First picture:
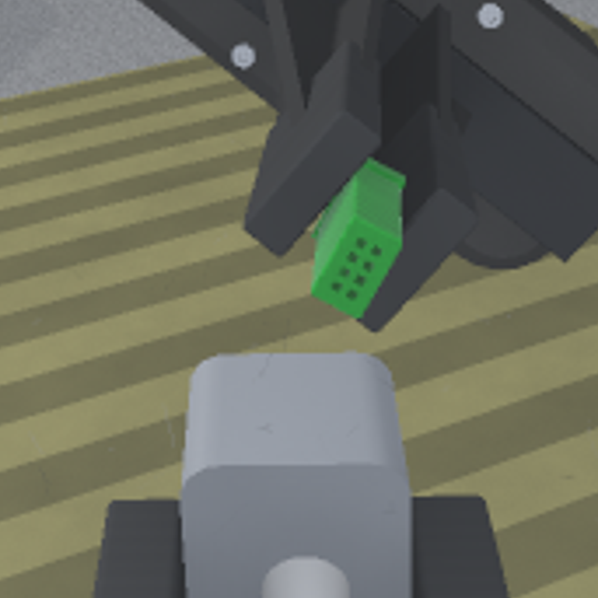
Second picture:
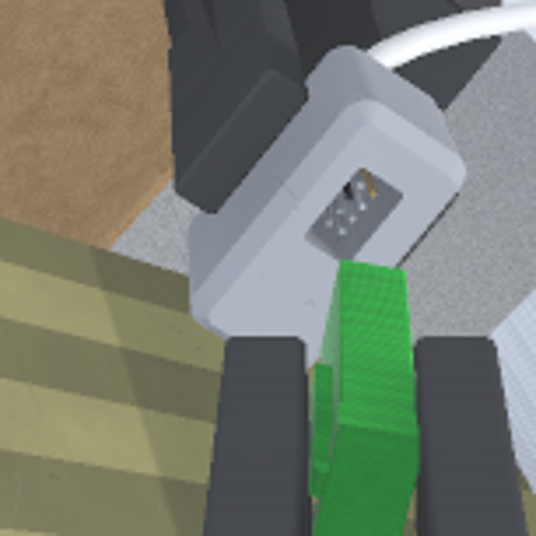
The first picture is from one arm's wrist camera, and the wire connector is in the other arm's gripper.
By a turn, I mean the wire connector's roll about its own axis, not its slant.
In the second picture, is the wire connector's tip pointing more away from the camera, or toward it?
away
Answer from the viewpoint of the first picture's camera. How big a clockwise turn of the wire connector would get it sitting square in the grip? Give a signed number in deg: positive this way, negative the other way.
12
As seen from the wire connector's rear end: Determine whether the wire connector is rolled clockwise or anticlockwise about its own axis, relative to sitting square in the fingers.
clockwise
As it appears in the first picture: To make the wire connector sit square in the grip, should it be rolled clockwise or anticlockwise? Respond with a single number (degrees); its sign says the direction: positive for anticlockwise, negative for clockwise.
-12
